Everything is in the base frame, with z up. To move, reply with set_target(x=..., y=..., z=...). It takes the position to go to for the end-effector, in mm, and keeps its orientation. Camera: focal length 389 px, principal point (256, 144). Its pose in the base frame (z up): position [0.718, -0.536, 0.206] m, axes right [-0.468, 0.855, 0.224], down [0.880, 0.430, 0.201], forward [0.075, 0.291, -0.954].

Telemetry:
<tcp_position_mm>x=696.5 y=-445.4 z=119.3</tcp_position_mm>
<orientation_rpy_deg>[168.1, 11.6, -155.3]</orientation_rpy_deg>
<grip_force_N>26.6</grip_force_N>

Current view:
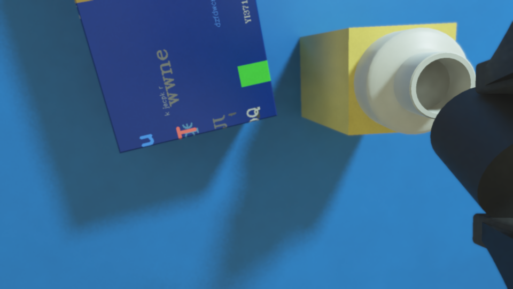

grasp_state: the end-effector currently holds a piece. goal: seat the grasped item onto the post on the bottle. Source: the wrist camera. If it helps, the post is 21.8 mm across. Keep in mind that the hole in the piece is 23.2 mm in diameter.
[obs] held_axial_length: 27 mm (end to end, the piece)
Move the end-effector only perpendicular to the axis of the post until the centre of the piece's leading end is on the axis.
set_target(x=689.1, y=-455.5, z=118.4)

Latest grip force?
26.6 N
